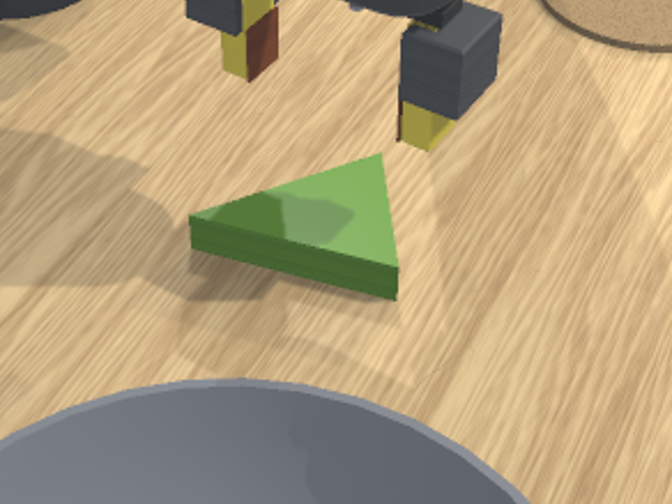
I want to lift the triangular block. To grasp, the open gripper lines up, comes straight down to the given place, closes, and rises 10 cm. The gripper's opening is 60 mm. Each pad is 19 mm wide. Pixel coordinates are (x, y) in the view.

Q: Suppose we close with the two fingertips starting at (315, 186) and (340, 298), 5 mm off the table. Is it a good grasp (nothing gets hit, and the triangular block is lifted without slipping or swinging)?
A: Yes
